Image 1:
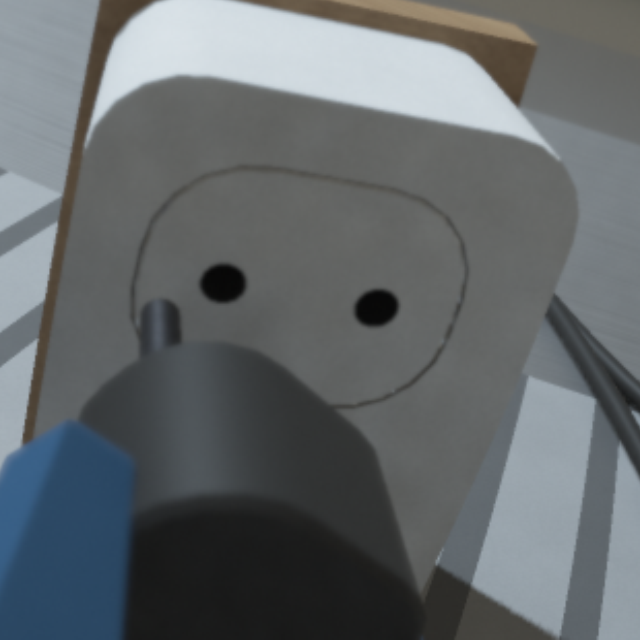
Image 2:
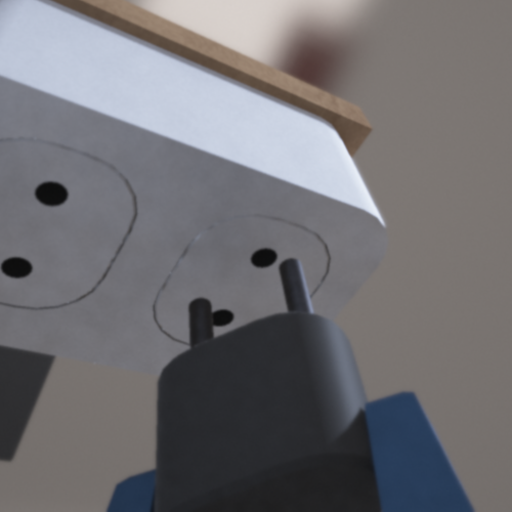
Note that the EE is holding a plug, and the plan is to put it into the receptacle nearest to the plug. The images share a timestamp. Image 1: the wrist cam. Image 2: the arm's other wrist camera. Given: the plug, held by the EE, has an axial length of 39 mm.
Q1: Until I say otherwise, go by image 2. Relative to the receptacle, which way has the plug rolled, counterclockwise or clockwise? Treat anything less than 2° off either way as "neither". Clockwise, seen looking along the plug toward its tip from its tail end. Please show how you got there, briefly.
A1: Across its tip, its midline runs from (190,307) to (299,260)
Matched to the receptacle, that would run from (216,321) to (275,243)
So it's rolled about 35° clockwise
So: clockwise

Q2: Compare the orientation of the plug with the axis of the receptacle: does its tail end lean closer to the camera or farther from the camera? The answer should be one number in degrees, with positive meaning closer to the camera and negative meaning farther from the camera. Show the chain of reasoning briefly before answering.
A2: Tip at (244,284)
30 mm back along its center line: (267,447)
If it were straight, that would be at (271,442)
The difference has a component of 3.5 px farther from the camera
At about 3.75 px/mm, that's 3.5 / 3.75 = 0.9 mm
Its tail end leans asin(0.9 / 30) = 2° that way, so its tip points closer to the camera
So: -2

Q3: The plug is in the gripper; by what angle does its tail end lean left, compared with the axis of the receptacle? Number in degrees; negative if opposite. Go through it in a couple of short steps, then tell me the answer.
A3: Tip at (244,284)
30 mm back along its center line: (267,447)
If it were straight, that would be at (271,442)
The difference has a component of 4.6 px left
At about 6.96 px/mm, that's 4.6 / 6.96 = 0.7 mm
Its tail end leans asin(0.7 / 30) = 1° that way, so its tip points right
So: 1

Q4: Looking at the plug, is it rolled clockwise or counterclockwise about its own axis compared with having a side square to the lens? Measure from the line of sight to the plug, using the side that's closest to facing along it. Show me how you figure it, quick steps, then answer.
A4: Across its tip, its midline runs from (190,307) to (299,260)
Square to the camera, that would run from (183,294) to (304,274)
So it's rolled about 21° counterclockwise
So: counterclockwise

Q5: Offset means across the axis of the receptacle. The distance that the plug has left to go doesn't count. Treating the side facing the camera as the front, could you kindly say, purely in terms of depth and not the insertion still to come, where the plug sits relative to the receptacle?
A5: In front of it

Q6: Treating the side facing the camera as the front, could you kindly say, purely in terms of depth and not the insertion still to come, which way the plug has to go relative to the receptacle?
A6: Toward the back
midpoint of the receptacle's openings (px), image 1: (301,296)
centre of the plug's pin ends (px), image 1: (218,362)
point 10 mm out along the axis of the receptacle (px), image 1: (309,342)
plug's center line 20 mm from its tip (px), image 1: (232,478)
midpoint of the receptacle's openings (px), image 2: (242,289)
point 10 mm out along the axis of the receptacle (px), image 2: (248,328)
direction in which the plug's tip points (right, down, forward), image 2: [-0.15, -0.54, 0.83]
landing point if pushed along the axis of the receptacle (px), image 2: (239,252)
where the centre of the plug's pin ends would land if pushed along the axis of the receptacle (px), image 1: (216,323)
